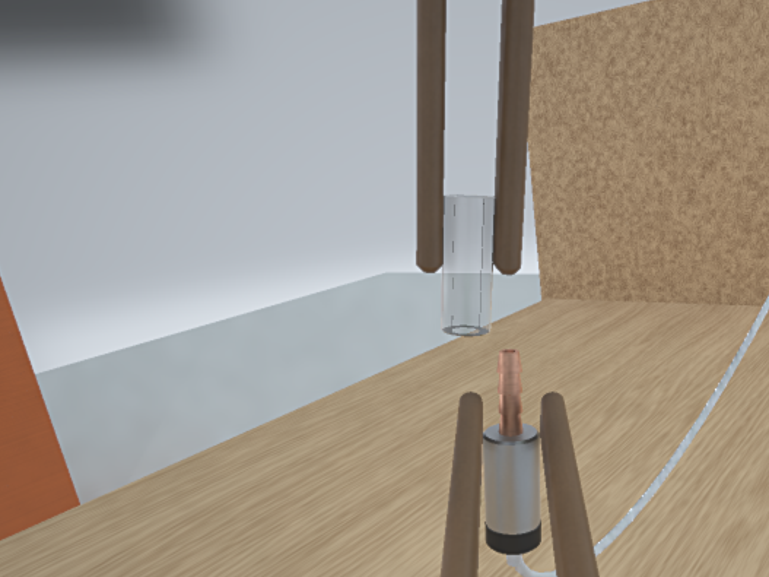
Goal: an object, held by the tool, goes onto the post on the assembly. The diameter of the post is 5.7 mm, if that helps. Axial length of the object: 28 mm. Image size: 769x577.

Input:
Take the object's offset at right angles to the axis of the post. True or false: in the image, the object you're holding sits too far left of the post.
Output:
True
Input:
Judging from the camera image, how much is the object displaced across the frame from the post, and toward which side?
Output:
9.3 mm toward the left
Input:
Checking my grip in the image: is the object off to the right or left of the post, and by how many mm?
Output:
Left, 9.3 mm
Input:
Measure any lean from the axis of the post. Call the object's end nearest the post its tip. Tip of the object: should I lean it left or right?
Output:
Right.
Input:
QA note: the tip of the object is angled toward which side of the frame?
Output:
Left
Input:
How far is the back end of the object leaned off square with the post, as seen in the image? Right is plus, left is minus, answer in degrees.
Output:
4.0°
